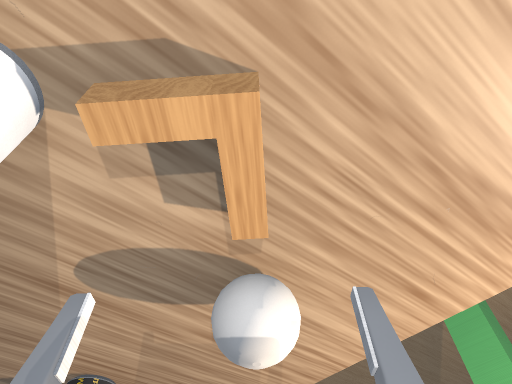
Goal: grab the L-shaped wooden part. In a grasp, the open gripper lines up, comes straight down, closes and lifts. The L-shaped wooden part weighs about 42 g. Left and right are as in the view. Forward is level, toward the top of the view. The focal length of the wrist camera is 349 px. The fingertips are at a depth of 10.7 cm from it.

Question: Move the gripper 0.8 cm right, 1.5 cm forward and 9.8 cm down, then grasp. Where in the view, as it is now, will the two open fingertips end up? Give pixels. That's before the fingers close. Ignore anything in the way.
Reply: (170, 108) and (328, 104)

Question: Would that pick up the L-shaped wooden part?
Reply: No.
